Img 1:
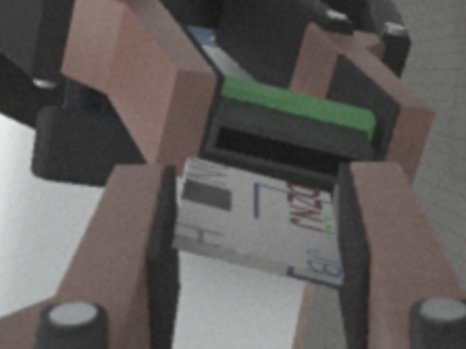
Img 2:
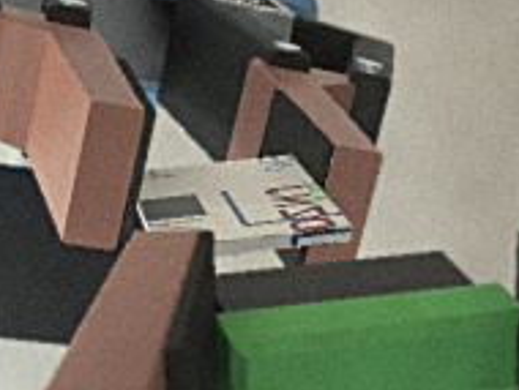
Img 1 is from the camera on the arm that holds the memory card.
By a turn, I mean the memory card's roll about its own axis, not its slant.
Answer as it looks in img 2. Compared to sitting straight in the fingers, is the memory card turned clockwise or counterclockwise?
counterclockwise
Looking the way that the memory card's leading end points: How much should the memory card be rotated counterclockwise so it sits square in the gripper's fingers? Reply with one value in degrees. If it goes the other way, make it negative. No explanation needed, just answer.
16.4
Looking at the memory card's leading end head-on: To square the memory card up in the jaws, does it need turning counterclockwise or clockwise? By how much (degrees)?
clockwise, 16.4 degrees
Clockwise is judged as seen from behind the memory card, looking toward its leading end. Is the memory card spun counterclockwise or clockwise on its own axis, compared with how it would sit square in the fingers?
clockwise
